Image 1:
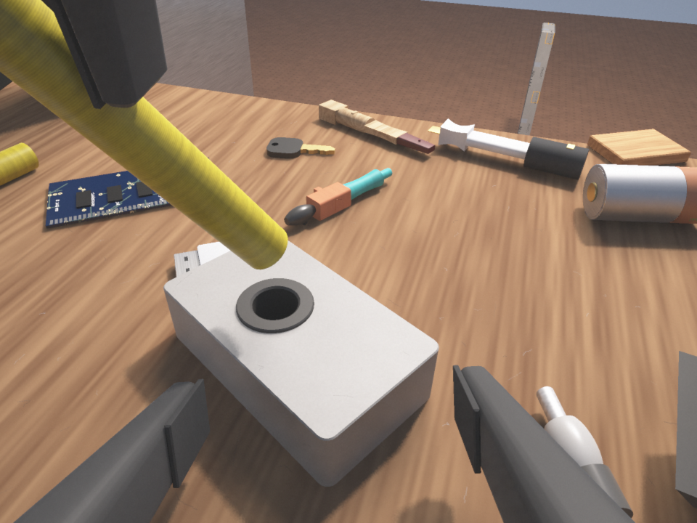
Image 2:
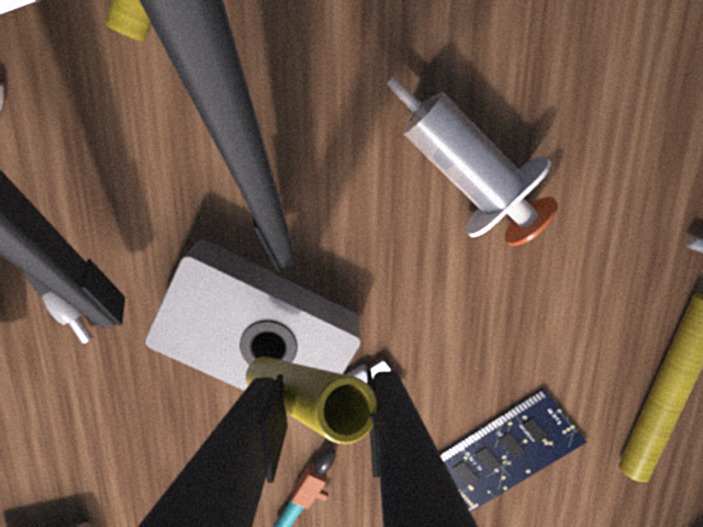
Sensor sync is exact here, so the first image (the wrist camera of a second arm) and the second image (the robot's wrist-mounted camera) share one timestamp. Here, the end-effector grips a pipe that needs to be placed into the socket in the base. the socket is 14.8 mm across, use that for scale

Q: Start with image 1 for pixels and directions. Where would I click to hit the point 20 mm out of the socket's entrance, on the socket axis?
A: (270, 252)
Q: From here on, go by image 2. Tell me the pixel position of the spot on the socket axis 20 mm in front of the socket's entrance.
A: (260, 372)
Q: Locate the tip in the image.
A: (264, 375)
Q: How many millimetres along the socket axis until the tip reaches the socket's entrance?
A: 20.8 mm
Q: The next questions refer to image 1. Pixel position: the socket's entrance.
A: (275, 302)
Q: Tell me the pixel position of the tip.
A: (267, 247)
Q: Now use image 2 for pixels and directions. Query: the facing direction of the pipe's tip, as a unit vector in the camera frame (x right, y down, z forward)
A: [-0.34, 0.13, 0.93]
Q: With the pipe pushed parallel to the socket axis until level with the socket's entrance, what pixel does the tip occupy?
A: (271, 349)
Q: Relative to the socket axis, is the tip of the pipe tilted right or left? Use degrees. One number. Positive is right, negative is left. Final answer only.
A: -11
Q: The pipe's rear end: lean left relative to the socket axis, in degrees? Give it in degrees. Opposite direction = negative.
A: -11
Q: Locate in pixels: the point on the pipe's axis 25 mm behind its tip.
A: (277, 381)
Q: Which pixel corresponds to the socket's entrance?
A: (268, 347)
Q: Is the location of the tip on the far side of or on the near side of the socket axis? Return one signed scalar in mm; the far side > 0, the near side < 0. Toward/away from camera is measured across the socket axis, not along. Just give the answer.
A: 0.5
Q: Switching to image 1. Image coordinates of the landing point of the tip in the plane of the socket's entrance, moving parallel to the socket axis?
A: (272, 299)
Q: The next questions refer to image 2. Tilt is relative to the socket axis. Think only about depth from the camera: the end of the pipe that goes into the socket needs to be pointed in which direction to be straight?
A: Toward the camera
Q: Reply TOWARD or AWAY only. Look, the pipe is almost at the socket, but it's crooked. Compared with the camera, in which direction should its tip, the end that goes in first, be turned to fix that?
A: TOWARD
